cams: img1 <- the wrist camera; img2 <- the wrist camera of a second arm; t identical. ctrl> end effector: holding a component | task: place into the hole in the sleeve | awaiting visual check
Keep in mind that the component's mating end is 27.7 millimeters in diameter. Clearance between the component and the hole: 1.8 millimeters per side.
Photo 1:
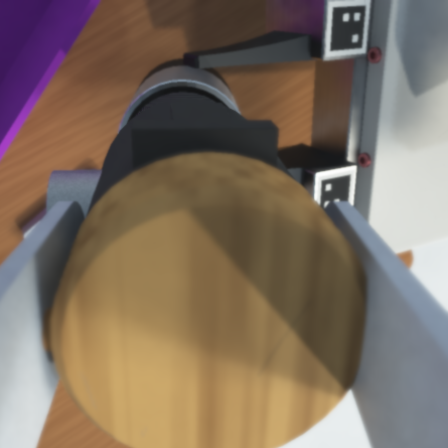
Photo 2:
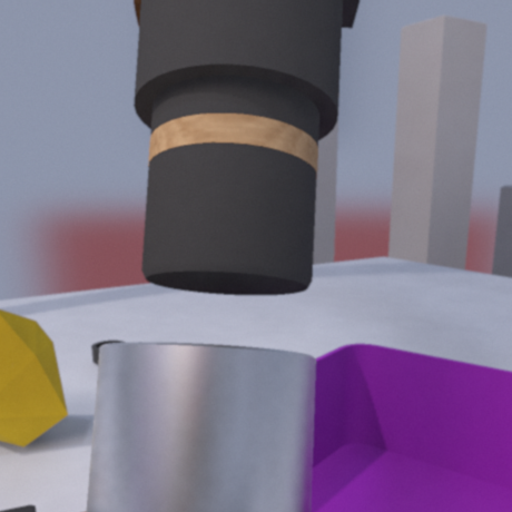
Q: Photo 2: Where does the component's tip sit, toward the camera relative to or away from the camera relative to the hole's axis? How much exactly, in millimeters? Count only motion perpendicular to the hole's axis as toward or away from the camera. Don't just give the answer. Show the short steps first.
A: Photo 2: tip at (227, 285), hole at (209, 352)
Photo 1: tip at (182, 150), hole at (182, 147)
Let g be the gap along the axis, d the offset away from photo 2's camera, and s the offset to the right in photo 2
s ≈ 2.3 mm
In photo 2 it looks 11.2 mm out along the axis: 1.0 g - 0.07 d = 11.2
In photo 1 it looks 0.0 mm across the axis (right is positive): -0.99 d - 0.11 s = 0.0
Solving: g = 11.2 mm, d = -0.3 mm
Final answer: Toward, 0.3 mm
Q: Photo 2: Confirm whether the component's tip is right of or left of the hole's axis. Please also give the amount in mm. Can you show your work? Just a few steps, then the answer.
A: Tip at (227, 285), hole at (209, 352)
Gap along the axis ≈ 11.2 mm
Pushed straight in, it lands at (223, 353)
Its miss has a component of 14.1 px right
Scale that way ≈ 6.23 px/mm
Offset = 14.1 / 6.23 = 2.3 mm
Final answer: Right, 2.3 mm
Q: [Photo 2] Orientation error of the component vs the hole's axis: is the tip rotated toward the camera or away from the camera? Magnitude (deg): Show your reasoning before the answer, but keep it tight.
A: Tip at (227, 285)
30 mm back along its center line: (236, 107)
If it were straight, that would be at (236, 111)
The difference has a component of 4.6 px toward the camera
At about 2.94 px/mm, that's 4.6 / 2.94 = 1.6 mm
Its tail end leans asin(1.6 / 30) = 3° that way, so its tip points away from the camera
Final answer: Away, 3 deg
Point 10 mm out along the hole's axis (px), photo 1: (182, 158)
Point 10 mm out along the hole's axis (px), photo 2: (212, 291)
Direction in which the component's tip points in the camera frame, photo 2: [-0.05, 1.00, -0.08]
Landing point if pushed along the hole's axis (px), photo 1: (183, 139)
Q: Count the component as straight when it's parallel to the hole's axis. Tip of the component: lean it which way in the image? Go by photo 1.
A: Right
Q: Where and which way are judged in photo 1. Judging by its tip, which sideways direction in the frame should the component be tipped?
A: Right
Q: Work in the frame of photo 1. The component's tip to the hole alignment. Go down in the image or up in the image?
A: Down
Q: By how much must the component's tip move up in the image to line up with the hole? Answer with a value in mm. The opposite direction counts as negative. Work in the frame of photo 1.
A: -2.3
